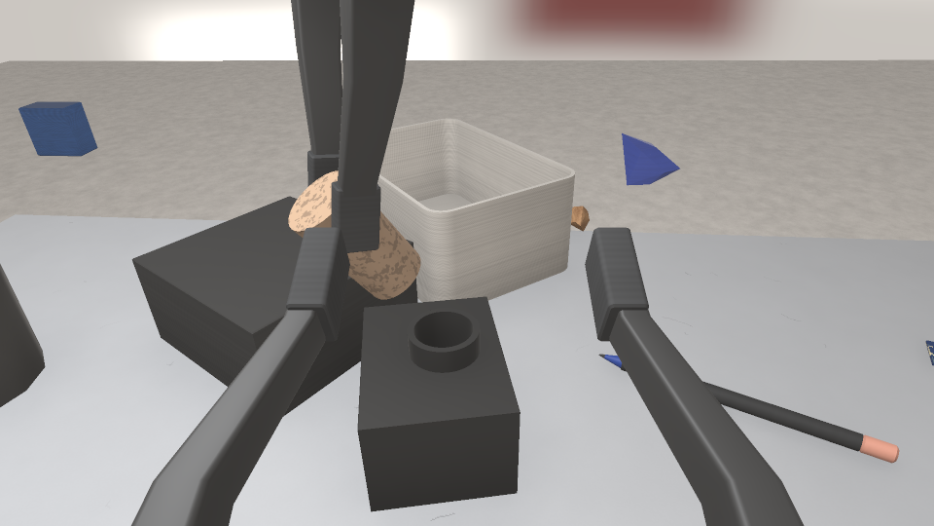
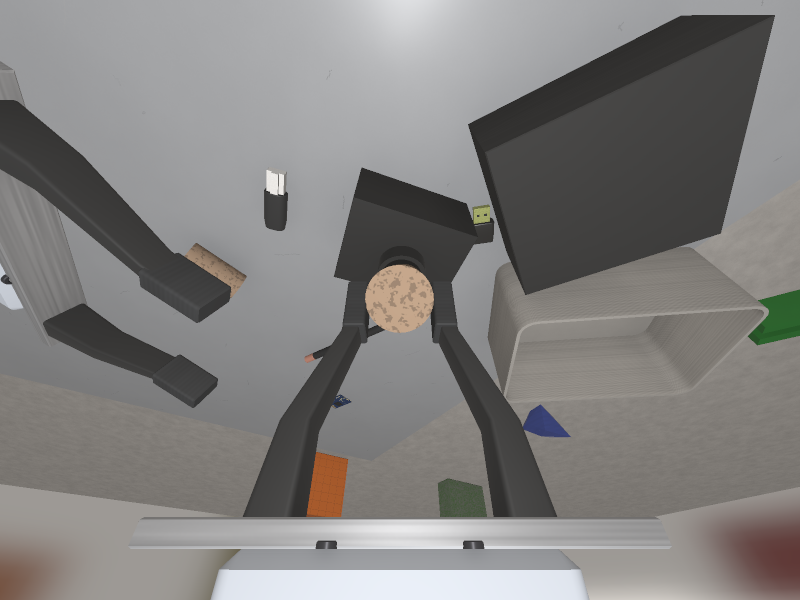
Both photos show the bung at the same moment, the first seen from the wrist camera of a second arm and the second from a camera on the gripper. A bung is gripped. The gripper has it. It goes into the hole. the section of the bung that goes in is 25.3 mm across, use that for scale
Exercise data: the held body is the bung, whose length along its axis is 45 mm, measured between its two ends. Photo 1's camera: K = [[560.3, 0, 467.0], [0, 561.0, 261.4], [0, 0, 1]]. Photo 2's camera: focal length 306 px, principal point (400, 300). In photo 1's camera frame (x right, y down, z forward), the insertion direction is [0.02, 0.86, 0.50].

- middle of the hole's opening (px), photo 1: (443, 328)
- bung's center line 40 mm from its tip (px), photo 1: (328, 209)
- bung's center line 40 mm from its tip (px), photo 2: (399, 297)
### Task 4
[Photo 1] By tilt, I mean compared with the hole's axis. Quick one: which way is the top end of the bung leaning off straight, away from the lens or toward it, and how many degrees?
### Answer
Toward the lens, 15°
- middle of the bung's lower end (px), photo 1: (395, 273)
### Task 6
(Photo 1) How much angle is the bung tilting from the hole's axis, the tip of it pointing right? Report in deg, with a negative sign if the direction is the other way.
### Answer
31
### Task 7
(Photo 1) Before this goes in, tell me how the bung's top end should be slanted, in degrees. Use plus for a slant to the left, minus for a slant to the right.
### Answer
-31°
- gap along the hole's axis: 33.2 mm
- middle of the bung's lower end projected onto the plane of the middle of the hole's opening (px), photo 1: (402, 340)
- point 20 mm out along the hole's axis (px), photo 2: (401, 296)
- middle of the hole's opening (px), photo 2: (401, 275)
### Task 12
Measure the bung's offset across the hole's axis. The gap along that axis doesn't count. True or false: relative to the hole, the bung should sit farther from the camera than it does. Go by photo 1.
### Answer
True
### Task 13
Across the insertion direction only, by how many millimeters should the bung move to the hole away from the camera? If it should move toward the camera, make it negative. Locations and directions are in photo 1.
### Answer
+5.9 mm
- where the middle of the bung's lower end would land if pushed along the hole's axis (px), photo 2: (402, 251)
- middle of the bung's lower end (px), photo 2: (402, 286)
